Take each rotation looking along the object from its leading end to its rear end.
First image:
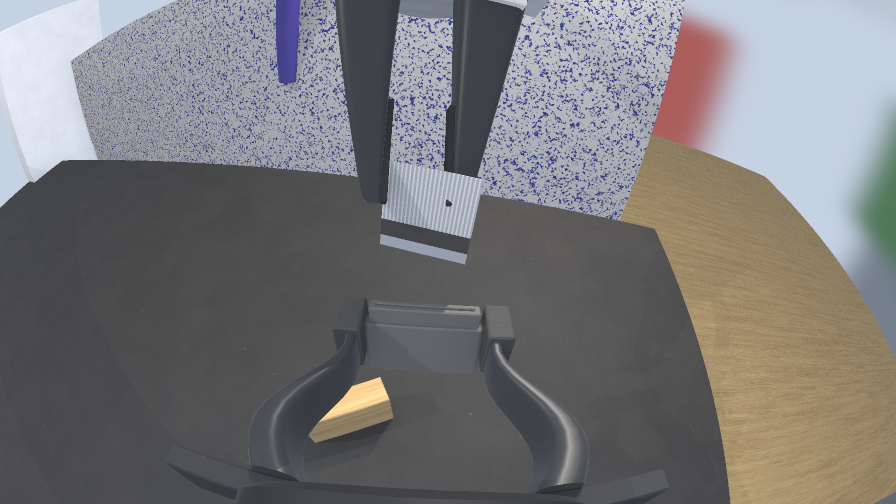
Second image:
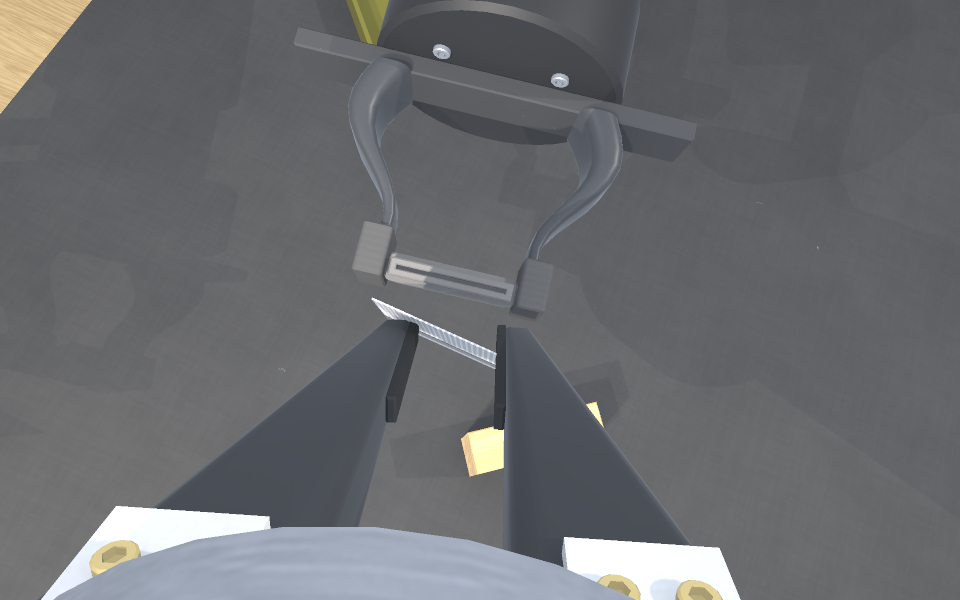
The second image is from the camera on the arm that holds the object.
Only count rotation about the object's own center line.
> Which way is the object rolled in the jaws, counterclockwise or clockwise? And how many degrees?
Counterclockwise, 20.4 degrees
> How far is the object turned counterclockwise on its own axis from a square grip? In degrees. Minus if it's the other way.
+20.4
